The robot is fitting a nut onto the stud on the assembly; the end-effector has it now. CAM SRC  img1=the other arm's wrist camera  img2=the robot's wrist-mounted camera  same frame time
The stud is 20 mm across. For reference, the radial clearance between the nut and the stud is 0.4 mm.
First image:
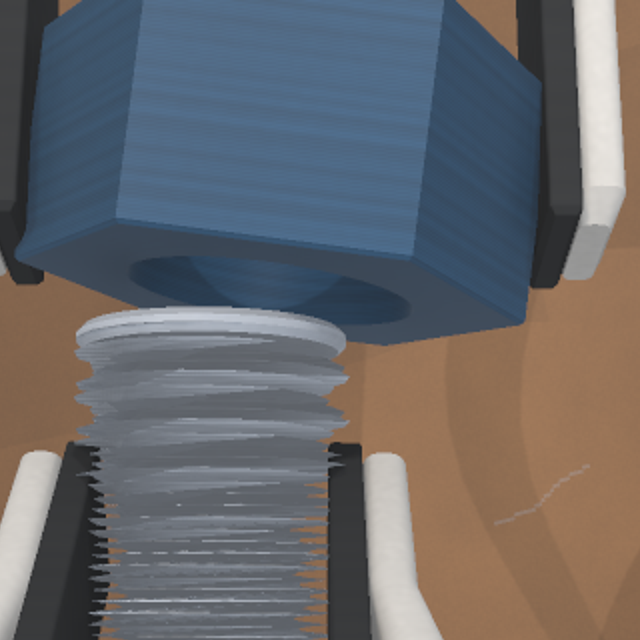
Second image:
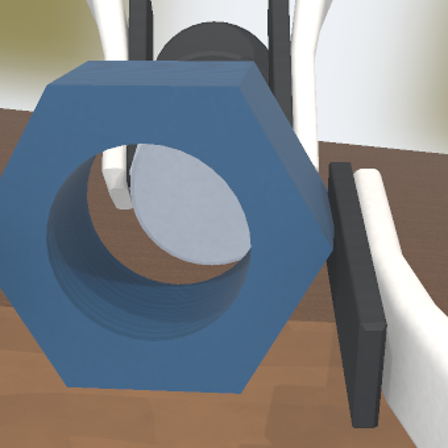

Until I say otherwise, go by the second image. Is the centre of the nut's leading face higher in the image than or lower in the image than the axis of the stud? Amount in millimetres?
lower, 0.5 mm

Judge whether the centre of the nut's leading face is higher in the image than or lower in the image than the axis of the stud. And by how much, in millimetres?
lower, 0.5 mm

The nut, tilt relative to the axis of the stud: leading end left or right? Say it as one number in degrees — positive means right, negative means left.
7

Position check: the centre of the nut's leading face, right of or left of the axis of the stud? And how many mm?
left, 4.1 mm

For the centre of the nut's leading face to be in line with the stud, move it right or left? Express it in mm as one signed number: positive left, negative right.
-4.1
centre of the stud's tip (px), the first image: (212, 330)
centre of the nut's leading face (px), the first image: (270, 293)
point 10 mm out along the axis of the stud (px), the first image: (212, 191)
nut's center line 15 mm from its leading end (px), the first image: (295, 88)
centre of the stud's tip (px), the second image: (211, 189)
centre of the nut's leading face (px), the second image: (175, 199)
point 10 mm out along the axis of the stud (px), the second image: (210, 212)
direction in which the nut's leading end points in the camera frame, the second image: [0.10, -0.31, 0.94]
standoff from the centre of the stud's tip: 2.8 mm
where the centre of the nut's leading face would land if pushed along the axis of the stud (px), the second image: (176, 193)
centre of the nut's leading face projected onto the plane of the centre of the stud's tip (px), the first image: (269, 331)

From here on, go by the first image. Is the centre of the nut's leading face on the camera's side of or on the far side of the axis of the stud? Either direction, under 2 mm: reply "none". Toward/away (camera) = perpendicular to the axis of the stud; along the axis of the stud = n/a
none

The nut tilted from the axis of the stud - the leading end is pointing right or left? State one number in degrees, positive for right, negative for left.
-7

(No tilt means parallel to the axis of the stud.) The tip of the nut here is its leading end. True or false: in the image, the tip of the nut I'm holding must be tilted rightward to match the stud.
True
